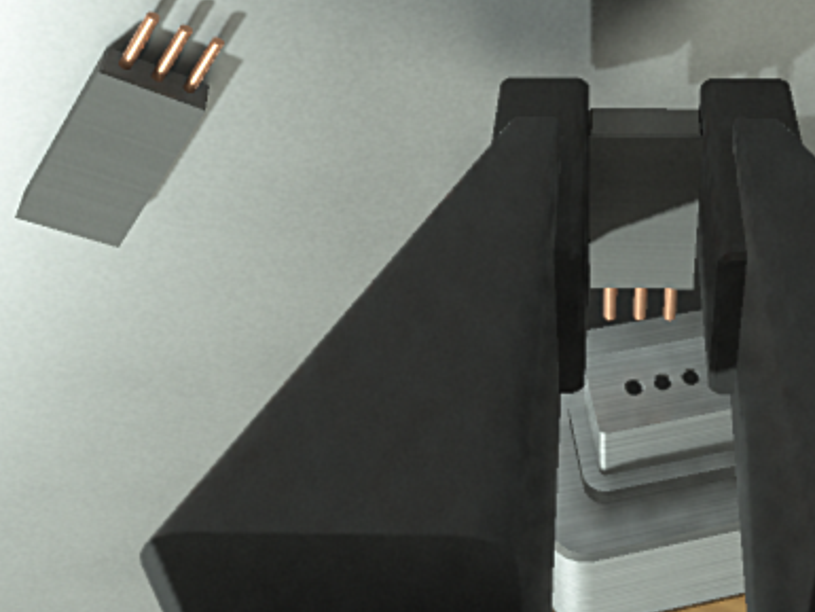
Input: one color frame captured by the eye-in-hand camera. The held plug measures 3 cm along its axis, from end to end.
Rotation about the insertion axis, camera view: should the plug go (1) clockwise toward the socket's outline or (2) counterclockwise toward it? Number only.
2
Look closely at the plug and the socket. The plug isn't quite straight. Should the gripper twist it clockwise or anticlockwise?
anticlockwise
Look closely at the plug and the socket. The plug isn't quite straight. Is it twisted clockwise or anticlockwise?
clockwise
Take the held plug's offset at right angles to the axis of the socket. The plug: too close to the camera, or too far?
Too far
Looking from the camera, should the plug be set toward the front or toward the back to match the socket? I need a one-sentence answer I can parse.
It should be set toward the front.
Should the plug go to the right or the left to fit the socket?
It should go to the right.
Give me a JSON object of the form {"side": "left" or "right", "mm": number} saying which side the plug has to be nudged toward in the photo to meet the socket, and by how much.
{"side": "right", "mm": 3}
